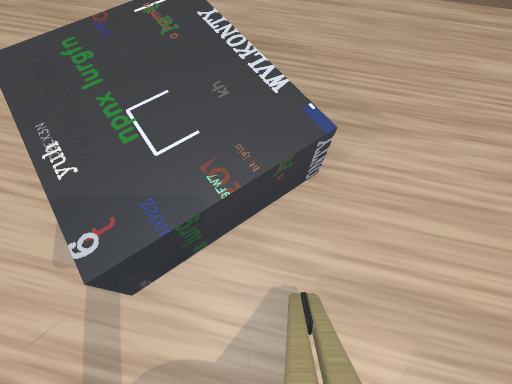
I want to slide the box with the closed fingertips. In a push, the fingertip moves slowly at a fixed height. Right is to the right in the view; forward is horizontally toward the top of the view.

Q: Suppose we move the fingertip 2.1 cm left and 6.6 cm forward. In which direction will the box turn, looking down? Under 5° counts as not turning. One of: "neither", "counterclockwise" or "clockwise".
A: counterclockwise

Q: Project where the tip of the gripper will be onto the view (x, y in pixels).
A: (255, 171)

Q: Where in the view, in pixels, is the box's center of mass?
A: (162, 117)

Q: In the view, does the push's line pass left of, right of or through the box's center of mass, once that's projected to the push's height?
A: Right of it
